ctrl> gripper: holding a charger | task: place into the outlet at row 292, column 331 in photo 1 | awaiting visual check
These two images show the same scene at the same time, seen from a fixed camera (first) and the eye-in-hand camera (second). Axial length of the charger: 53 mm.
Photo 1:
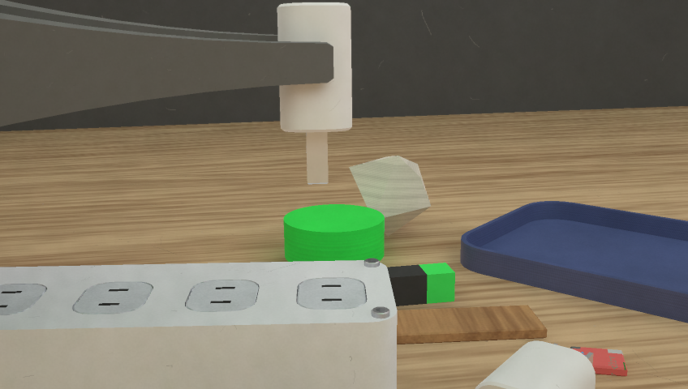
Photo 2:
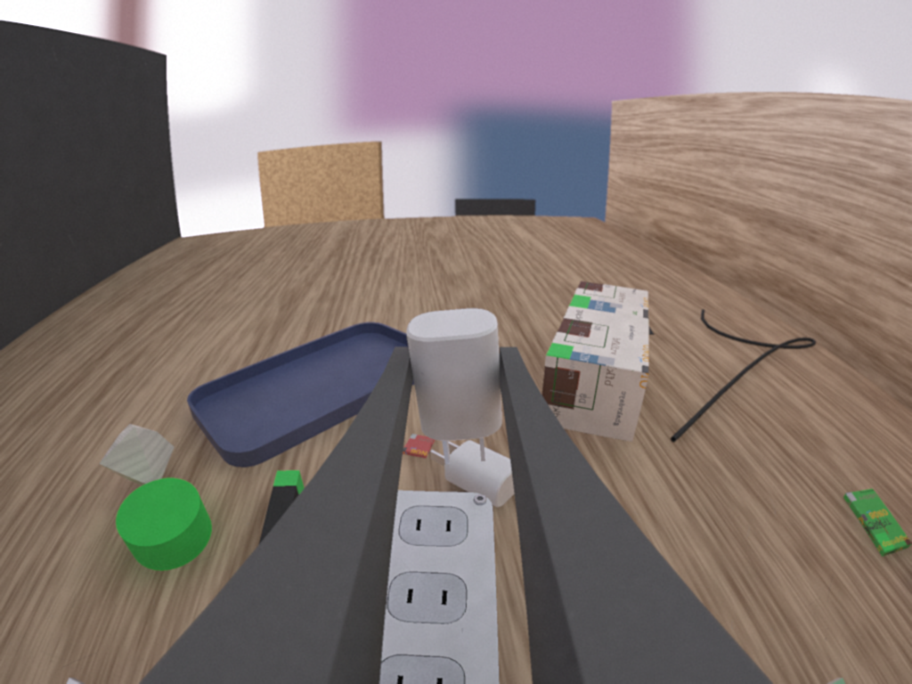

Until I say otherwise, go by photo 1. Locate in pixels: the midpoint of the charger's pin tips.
(317, 180)
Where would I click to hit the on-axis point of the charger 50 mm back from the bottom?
(313, 15)
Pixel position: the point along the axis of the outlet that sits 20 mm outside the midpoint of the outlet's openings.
(330, 236)
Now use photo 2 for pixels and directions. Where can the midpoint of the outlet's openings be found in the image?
(433, 525)
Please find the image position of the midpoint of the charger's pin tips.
(465, 457)
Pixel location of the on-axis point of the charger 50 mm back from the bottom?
(452, 330)
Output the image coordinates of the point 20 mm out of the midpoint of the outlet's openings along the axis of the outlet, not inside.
(431, 492)
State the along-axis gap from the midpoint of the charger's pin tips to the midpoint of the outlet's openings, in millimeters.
42.2 mm
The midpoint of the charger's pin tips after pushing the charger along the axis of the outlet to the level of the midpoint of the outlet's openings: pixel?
(463, 532)
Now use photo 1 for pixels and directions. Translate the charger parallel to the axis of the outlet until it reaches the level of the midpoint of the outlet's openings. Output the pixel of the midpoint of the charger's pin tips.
(319, 307)
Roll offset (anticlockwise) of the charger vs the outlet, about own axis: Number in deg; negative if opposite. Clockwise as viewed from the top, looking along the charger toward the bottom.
2
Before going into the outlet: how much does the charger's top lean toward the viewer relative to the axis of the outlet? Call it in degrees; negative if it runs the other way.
-5
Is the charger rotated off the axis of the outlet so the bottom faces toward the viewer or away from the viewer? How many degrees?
toward, 5°
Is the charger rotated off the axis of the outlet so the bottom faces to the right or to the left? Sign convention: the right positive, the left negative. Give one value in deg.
0
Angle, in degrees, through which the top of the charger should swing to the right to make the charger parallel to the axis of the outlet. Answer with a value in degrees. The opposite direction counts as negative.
0
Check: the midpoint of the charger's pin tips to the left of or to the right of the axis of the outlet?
left
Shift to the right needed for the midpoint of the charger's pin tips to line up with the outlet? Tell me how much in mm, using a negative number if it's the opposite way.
3.9
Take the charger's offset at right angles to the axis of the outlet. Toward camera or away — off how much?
12.9 mm toward the camera.
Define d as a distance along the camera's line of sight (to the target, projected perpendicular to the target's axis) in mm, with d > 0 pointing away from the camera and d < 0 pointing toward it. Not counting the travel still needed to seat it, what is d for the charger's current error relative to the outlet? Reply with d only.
-12.9
